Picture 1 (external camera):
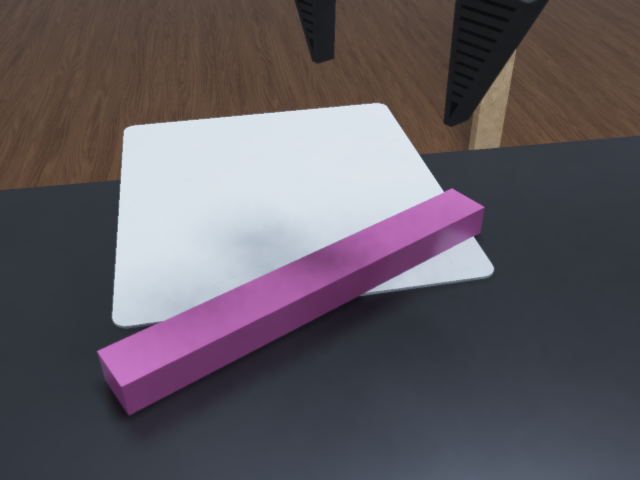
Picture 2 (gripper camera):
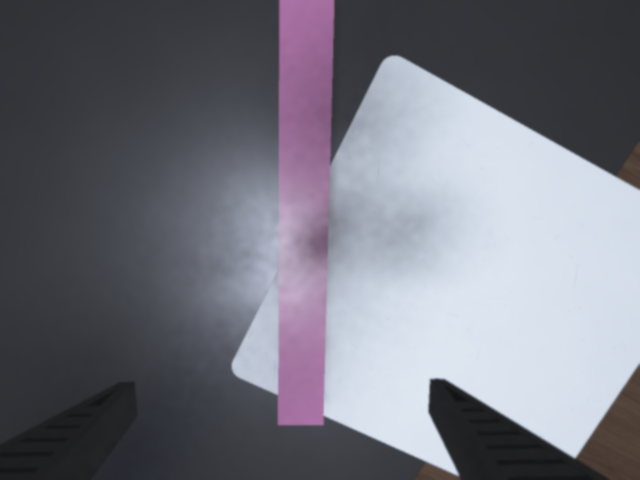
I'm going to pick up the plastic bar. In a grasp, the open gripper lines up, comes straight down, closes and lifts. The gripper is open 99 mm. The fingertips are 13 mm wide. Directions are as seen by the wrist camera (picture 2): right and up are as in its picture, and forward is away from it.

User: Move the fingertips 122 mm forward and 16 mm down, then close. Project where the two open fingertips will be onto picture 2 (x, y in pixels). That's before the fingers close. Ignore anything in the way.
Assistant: (230, 342) and (374, 341)

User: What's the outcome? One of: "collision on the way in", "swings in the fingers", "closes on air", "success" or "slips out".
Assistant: success
